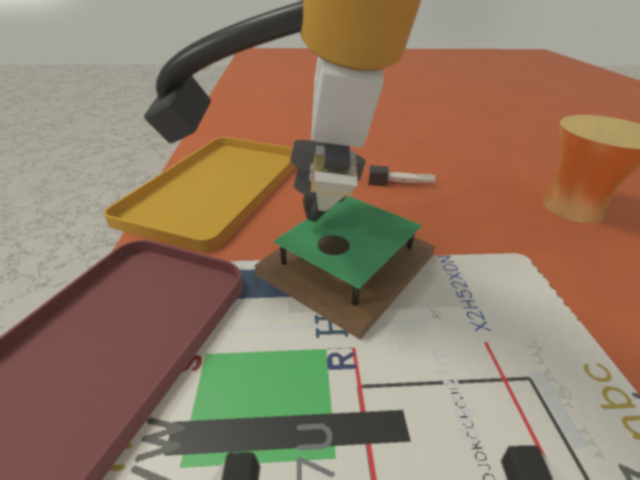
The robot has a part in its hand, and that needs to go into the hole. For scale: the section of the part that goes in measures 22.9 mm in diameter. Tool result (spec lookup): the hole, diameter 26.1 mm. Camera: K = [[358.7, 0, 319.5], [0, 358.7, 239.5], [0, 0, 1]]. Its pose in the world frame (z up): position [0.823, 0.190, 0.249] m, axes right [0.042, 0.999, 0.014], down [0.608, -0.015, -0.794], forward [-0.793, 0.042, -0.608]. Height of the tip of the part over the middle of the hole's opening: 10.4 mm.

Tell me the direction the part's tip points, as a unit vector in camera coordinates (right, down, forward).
[-0.26, 0.88, 0.41]
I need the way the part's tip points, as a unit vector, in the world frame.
[0.20, -0.25, -0.95]
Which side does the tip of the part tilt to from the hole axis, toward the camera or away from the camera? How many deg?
13° toward
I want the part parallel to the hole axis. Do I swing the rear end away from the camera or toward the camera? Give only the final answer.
toward
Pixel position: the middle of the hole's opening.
[333, 245]
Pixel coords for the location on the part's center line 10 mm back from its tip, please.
[314, 208]
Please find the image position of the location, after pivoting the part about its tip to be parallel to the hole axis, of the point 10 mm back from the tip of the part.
[311, 209]
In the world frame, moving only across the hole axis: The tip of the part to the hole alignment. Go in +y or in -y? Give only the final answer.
+y
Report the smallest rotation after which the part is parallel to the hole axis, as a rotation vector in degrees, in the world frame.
[15, 12, 0]
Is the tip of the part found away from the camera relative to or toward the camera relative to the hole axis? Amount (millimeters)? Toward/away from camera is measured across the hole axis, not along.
20 mm away
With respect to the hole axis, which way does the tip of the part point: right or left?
left
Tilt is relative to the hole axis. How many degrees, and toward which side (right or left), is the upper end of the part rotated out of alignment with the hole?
14° to the right
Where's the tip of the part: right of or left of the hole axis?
left
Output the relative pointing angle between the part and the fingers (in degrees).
28
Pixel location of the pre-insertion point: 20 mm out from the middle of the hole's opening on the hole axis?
[334, 224]
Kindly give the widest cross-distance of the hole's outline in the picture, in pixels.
33
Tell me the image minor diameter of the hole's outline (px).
20
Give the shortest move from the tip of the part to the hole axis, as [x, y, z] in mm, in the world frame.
[21.3, 16.9, 0.0]
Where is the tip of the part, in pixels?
[311, 219]
